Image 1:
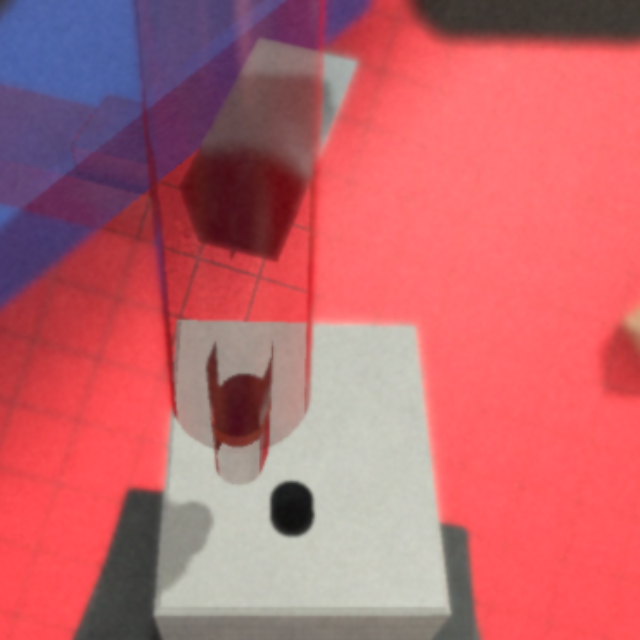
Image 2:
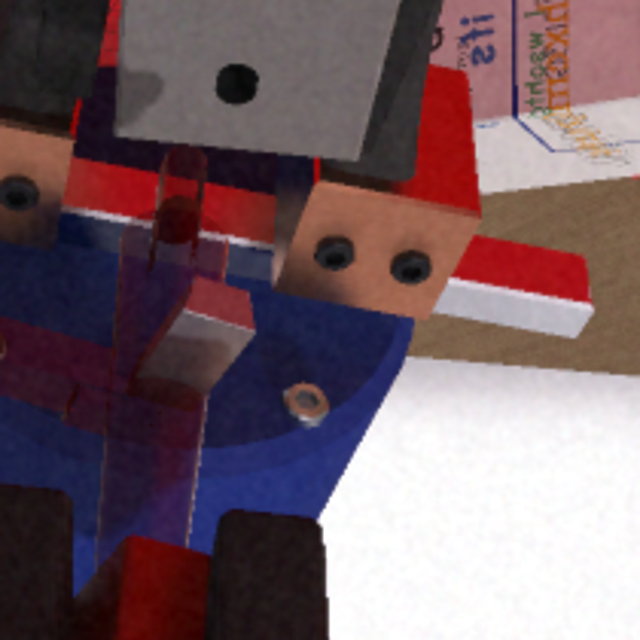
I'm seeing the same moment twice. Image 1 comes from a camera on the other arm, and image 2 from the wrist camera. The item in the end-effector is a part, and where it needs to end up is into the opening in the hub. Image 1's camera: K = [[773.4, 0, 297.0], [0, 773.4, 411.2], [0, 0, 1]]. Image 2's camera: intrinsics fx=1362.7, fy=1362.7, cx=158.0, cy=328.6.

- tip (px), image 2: [183, 162]
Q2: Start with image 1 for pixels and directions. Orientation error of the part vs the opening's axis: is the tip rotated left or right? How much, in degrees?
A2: 0.5° right
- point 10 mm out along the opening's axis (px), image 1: [300, 442]
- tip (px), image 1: [242, 456]
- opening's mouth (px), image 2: [236, 84]
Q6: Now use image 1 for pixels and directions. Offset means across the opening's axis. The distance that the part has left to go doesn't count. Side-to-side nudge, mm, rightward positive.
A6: 3.5 mm
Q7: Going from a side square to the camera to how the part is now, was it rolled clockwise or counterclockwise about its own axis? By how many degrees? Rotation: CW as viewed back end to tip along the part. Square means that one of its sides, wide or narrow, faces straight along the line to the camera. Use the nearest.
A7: 20.1° clockwise
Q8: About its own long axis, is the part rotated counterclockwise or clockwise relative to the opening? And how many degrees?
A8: 17.6° clockwise
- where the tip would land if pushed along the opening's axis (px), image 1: [243, 510]
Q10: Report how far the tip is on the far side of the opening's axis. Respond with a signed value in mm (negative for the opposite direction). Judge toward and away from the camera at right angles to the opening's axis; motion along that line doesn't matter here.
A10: -0.3
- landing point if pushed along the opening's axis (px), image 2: [191, 81]
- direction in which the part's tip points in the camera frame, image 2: [0.09, -0.81, 0.58]
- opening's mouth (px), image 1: [291, 508]
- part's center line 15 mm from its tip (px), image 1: [238, 303]
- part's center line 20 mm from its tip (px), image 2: [158, 389]
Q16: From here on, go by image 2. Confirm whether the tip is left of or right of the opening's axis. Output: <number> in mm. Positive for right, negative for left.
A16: -3.5
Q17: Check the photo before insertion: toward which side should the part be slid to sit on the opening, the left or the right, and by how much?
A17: The right, 3.5 mm
